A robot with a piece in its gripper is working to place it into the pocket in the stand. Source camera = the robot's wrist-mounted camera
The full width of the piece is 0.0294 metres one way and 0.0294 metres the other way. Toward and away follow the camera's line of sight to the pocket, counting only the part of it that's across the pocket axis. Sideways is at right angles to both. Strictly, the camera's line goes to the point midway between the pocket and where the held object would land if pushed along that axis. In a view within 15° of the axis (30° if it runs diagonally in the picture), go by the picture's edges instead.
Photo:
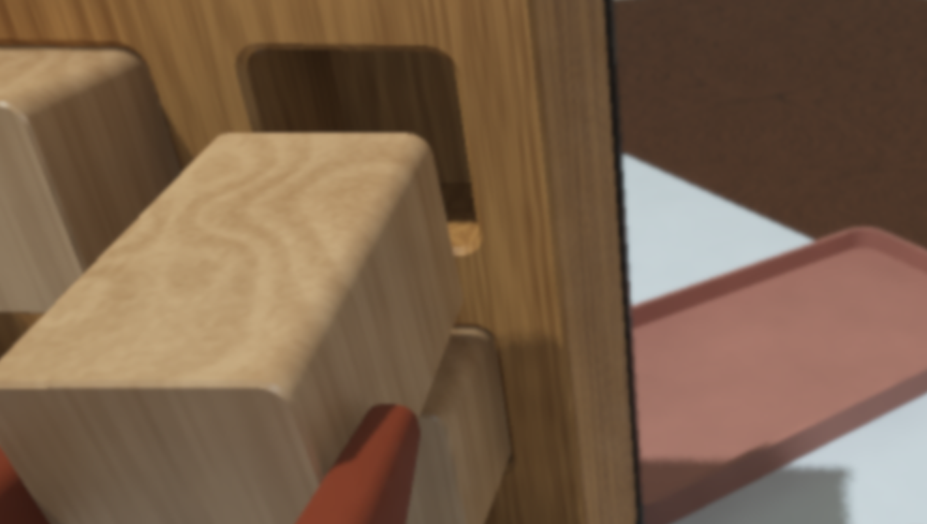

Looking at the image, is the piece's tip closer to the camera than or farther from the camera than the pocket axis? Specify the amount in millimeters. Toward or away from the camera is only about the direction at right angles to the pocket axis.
farther, 5 mm
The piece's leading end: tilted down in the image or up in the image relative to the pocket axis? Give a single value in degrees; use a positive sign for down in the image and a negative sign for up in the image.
-7
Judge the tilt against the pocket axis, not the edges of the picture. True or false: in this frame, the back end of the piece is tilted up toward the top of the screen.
False
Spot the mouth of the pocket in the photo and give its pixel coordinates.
(364, 155)
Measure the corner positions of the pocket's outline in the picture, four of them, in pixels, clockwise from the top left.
(237, 50), (450, 53), (479, 250), (288, 246)
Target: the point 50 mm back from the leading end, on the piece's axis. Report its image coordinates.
(189, 480)
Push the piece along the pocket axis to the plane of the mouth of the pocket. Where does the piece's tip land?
(373, 198)
